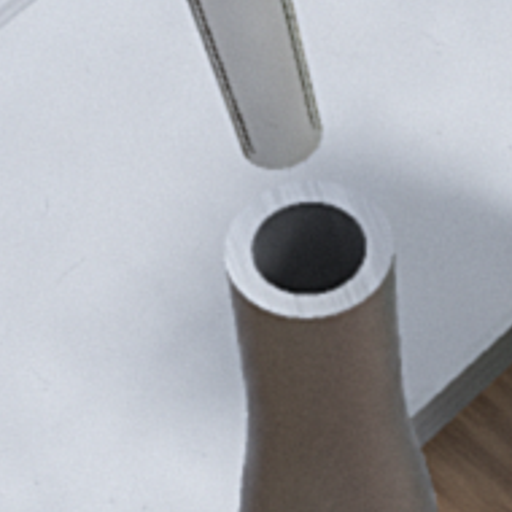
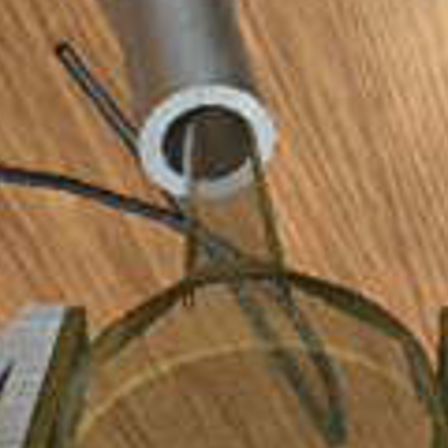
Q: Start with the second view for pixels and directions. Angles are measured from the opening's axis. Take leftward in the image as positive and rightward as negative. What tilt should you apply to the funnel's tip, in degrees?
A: 4.4°
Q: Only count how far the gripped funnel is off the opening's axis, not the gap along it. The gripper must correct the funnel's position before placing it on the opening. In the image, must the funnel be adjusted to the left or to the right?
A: To the left
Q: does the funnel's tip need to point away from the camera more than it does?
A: no
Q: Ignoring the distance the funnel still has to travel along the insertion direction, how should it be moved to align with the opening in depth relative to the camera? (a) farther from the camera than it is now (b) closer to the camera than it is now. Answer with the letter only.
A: a
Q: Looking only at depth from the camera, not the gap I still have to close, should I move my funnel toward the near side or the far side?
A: Toward the far side.
